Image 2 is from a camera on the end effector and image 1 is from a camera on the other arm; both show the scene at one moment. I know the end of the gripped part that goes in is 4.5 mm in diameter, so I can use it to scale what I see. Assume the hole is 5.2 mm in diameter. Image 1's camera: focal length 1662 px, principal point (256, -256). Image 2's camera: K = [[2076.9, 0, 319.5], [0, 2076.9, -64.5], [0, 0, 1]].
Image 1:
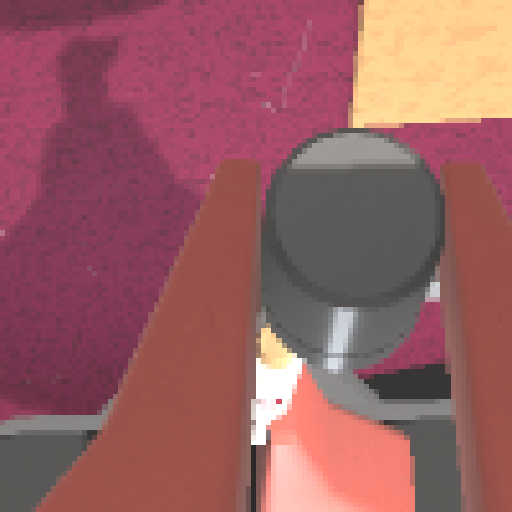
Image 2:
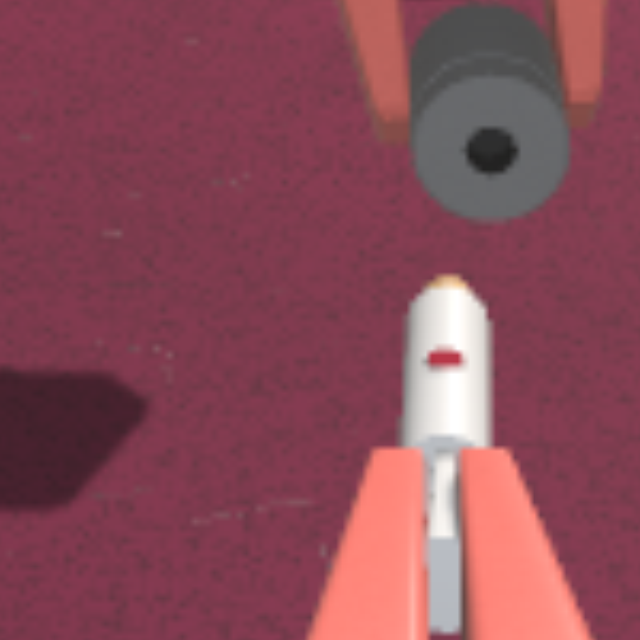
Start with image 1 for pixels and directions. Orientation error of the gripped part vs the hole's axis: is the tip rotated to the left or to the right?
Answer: right
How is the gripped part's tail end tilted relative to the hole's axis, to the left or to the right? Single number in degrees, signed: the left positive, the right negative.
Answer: 2
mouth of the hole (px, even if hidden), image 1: (340, 286)
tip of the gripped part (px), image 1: (278, 339)
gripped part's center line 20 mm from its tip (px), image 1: (267, 377)
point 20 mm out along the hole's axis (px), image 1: (328, 335)
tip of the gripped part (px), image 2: (447, 297)
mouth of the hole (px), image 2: (491, 151)
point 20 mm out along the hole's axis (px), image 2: (501, 235)
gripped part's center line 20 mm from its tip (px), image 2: (445, 413)
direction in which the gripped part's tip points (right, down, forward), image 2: [0.07, -0.32, 0.95]
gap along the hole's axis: 28.8 mm
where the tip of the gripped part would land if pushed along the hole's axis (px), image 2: (440, 168)
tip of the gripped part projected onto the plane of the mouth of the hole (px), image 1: (286, 269)
